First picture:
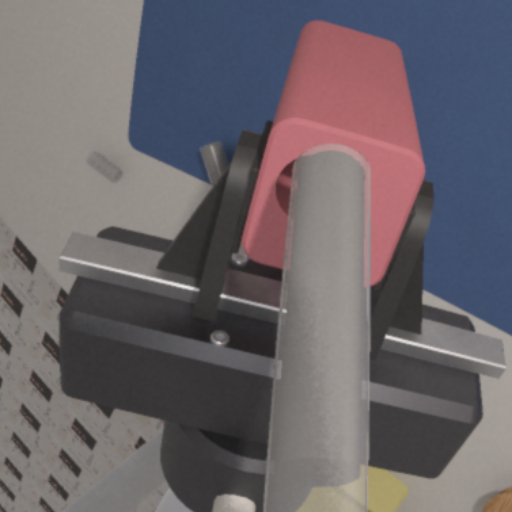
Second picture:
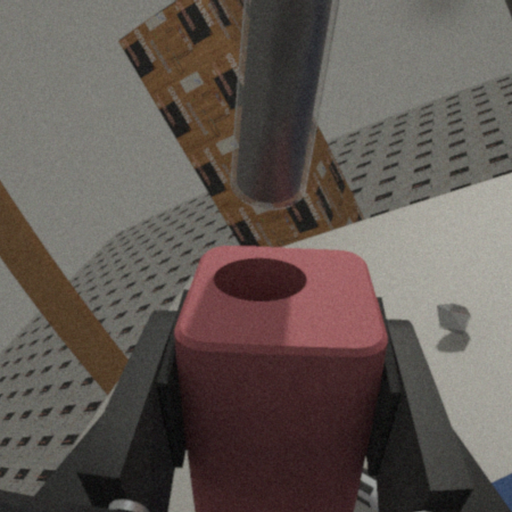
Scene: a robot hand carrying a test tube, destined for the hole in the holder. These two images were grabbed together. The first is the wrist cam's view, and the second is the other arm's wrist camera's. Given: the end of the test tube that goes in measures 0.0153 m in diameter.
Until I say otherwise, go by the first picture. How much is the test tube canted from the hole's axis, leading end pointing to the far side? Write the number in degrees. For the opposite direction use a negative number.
-20

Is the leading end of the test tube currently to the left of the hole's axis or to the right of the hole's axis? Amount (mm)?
right, 3.0 mm

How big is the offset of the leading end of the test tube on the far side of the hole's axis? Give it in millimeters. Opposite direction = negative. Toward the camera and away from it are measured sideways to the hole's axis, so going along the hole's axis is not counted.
-12.5

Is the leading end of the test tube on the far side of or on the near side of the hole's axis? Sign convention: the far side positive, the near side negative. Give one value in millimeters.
-12.5
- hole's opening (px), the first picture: (315, 191)
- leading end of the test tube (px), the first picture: (332, 168)
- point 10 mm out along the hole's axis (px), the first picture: (313, 212)
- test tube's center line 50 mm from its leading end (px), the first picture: (320, 396)
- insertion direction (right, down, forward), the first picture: [0.02, -0.66, 0.75]
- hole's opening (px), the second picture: (260, 278)
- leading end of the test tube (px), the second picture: (267, 188)
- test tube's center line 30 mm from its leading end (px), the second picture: (285, 51)
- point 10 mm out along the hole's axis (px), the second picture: (261, 229)
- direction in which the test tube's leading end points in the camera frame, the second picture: [-0.11, 0.68, 0.72]
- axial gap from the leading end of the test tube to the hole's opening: 14.0 mm
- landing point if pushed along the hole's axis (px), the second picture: (266, 250)
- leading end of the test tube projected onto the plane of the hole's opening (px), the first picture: (334, 141)

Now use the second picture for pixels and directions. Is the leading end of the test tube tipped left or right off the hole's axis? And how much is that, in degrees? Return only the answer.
left, 4°

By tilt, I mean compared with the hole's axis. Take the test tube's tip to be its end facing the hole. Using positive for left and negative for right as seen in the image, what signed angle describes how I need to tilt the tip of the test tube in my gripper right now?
-4°
